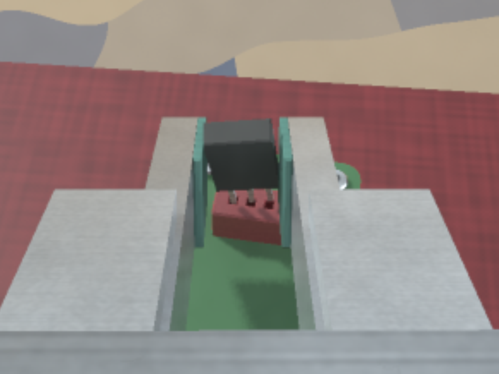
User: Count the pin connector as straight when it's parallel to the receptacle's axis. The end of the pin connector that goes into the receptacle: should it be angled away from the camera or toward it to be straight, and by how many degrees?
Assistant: Toward the camera, 7.4°
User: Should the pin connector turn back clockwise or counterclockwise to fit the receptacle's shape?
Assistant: clockwise
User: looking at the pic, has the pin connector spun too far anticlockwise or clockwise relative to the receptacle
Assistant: anticlockwise
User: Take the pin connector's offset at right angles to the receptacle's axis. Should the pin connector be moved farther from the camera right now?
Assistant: Yes
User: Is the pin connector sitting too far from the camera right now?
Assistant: No
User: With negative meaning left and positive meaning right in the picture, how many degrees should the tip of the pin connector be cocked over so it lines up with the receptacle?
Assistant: -6.1°
